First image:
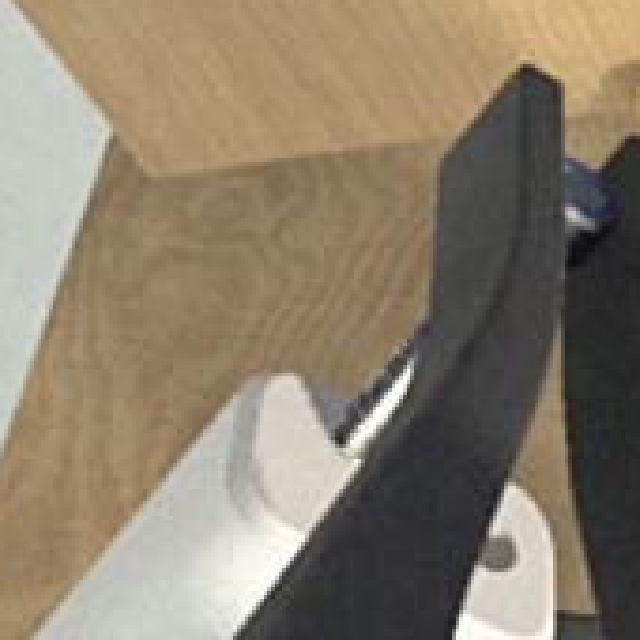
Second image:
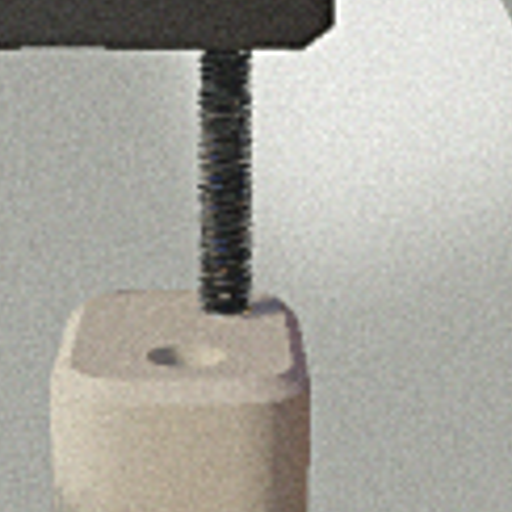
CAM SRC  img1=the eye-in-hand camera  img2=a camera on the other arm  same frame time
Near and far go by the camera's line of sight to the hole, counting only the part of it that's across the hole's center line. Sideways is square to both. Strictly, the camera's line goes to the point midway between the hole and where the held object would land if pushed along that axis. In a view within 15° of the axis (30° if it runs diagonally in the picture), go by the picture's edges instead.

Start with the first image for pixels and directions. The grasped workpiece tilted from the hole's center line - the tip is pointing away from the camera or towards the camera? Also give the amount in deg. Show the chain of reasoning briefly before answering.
If it were straight, the grasped workpiece would be seen about 53° from end-on
It's seen about 53° from end-on
Its tail end leans 53 - 53 = 0°
=> 0°
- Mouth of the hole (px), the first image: (485,540)
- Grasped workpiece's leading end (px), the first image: (354,443)
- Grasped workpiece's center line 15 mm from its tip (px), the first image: (485,296)
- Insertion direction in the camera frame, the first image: [-0.58, 0.67, 0.47]
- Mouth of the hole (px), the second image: (186,355)
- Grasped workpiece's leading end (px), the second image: (225,311)
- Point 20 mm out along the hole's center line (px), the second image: (185,34)
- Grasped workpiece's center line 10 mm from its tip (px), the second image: (225,166)
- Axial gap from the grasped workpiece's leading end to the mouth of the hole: 0.2 mm
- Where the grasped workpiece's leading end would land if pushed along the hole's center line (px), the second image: (225,313)
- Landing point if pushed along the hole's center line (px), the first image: (353,445)
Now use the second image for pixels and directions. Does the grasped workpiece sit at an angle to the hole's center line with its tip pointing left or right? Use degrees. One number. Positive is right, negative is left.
0
